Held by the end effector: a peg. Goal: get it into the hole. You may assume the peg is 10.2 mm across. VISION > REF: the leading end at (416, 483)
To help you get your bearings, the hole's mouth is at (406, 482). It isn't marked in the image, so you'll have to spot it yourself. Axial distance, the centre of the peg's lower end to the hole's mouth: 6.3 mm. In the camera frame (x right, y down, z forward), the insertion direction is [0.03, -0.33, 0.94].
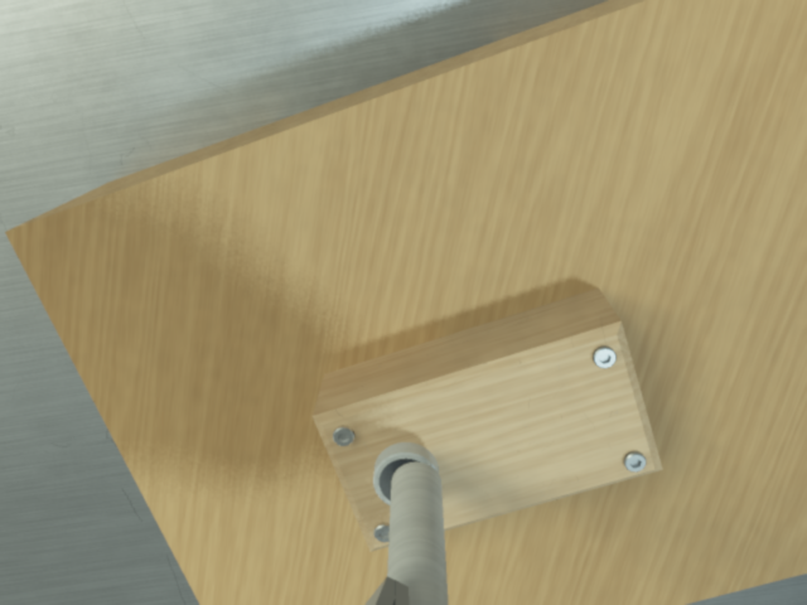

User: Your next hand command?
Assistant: Tilt the peg's tail end 2 degrees toward the camera, pivoting on its leading end. Shift the peg 2.2 mm left and 3.7 mm away from the camera. Then push it straight in.
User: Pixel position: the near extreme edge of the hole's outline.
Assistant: (406, 458)
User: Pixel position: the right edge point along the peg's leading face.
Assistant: (441, 484)
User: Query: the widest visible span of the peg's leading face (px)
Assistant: 50 px
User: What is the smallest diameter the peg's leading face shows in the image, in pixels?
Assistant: 42 px
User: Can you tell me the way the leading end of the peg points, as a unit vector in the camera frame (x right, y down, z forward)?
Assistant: [0.01, -0.36, 0.93]
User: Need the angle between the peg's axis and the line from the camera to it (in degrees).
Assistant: 34 degrees
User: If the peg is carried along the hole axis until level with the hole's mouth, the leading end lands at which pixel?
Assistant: (416, 467)
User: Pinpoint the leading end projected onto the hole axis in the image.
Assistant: (405, 499)
